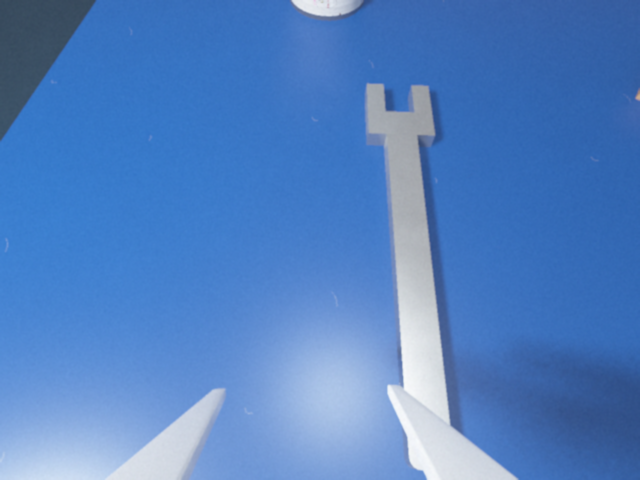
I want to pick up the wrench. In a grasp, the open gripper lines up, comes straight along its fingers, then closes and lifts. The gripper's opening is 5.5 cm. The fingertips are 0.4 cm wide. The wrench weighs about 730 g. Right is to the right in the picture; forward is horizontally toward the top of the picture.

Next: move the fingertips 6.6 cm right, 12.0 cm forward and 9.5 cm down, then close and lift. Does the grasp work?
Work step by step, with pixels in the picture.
Open fingertips: (367, 224) and (446, 224)
Their height above the table: 0.5 cm
Way in: clear.
The fingers overlap it by 1.0 cm from their tips.
Width at the pads: 2.2 cm
Once gripped, the pads press on it head-on.
Weight: about 730 g
Center of mass: (407, 221)
The pads can hold that.
Answer: Yes.

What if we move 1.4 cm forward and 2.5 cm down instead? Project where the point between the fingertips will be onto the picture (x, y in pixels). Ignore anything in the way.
(308, 363)

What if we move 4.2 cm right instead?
(430, 391)

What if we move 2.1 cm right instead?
(368, 391)

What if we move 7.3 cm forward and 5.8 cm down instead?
(309, 264)

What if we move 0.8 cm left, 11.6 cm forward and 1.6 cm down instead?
(294, 151)

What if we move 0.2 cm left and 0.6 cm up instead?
(302, 390)

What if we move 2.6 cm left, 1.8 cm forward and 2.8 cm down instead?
(245, 353)

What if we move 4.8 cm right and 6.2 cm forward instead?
(425, 231)
